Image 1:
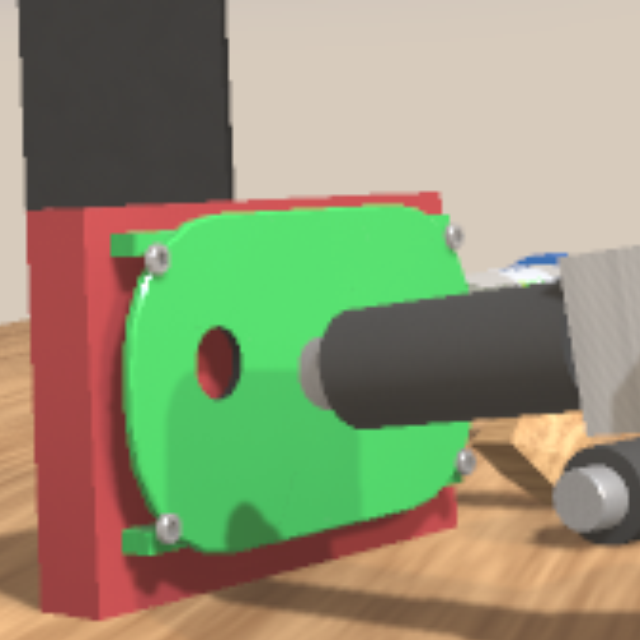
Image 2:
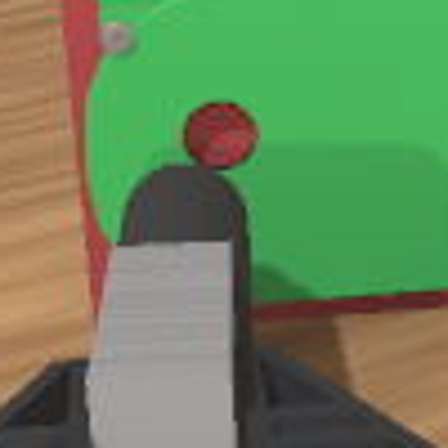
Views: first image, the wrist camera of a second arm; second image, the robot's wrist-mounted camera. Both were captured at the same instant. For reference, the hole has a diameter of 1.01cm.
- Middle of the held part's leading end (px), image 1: [321, 373]
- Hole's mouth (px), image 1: [218, 363]
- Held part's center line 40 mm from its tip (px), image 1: [587, 343]
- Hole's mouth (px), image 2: [219, 135]
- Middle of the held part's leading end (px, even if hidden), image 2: [186, 207]
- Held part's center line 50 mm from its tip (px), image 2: [175, 373]
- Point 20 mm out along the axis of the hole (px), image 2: [231, 198]
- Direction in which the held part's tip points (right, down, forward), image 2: [-0.01, -0.38, 0.92]
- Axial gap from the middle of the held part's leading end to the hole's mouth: 21.4 mm
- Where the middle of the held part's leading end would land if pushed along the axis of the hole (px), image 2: [178, 140]
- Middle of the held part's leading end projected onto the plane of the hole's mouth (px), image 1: [193, 368]
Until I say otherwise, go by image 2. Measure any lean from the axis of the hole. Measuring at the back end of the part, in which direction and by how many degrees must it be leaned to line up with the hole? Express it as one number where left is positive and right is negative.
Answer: -3°
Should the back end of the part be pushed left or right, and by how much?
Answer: Right, 3°
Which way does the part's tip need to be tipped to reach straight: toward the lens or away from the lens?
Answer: Toward the lens, by 7°.
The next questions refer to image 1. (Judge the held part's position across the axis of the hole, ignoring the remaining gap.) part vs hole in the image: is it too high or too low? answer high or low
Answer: low
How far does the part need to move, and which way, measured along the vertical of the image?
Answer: 0.8 mm toward the top
